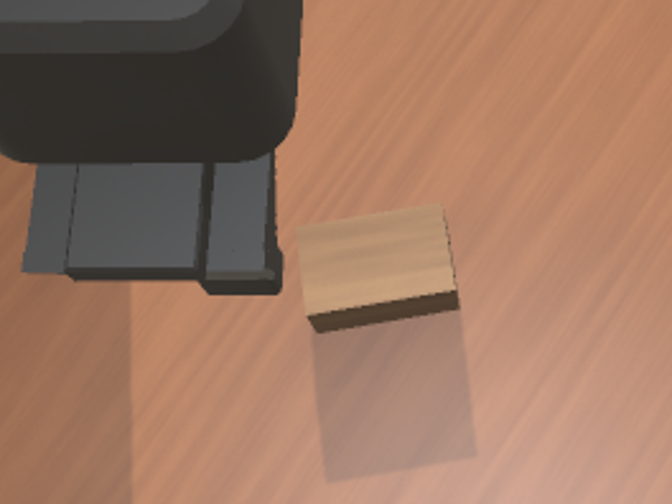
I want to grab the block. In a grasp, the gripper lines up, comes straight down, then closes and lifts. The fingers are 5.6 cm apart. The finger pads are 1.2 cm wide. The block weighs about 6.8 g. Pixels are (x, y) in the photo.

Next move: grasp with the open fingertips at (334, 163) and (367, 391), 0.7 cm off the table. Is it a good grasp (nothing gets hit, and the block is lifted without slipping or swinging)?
Yes.
